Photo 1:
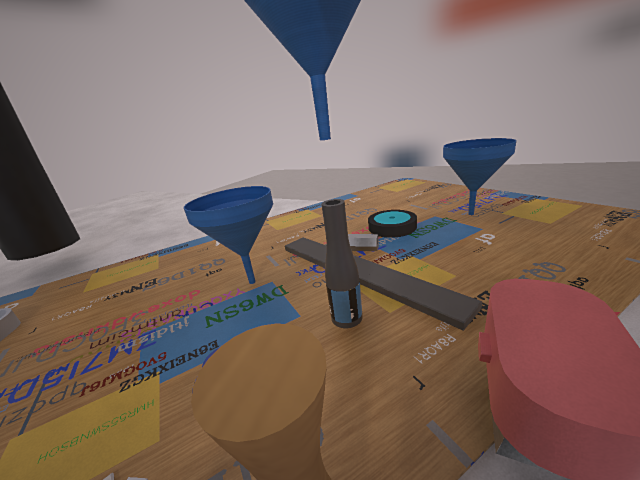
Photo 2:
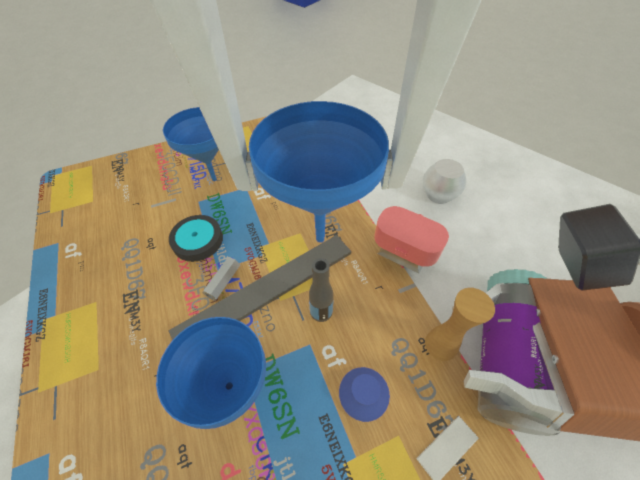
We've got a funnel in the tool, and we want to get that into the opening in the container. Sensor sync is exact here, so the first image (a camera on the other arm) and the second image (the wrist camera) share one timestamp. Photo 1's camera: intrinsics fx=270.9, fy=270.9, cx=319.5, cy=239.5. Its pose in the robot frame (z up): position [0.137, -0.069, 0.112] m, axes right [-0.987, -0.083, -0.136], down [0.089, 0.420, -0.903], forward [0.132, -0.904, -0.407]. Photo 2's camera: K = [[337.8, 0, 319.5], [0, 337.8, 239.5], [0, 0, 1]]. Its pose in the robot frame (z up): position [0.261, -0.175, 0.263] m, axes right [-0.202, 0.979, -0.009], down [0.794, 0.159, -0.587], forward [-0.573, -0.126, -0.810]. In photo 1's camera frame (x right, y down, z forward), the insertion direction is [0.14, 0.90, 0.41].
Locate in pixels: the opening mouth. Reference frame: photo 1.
x=332, y=202

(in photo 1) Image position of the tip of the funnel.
x=325, y=139

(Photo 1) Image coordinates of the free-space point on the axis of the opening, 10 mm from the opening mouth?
x=330, y=182

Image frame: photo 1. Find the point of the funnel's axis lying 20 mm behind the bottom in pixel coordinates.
x=319, y=89

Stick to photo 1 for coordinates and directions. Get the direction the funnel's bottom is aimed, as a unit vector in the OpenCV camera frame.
[0.14, 0.90, 0.41]

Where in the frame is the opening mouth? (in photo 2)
x=320, y=265

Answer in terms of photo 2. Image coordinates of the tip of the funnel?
x=320, y=239

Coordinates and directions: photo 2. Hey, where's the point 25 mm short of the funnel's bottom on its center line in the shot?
x=319, y=211

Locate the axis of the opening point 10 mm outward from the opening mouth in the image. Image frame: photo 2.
x=320, y=257

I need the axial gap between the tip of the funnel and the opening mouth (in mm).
29.7 mm

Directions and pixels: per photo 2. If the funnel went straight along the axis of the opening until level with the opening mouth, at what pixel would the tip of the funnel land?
x=320, y=265

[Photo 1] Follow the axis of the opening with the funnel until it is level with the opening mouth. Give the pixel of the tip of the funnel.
x=332, y=202

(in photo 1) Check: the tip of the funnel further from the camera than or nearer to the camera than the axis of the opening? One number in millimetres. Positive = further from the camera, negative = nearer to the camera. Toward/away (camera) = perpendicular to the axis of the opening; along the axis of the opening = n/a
0.0

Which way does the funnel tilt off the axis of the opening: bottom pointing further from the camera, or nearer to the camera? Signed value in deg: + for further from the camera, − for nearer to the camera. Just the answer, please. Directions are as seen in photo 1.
0

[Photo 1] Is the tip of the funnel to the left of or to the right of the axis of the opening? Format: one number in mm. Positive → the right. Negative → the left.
0.0

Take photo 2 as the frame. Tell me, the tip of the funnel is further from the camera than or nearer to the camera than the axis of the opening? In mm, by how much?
0.0 mm
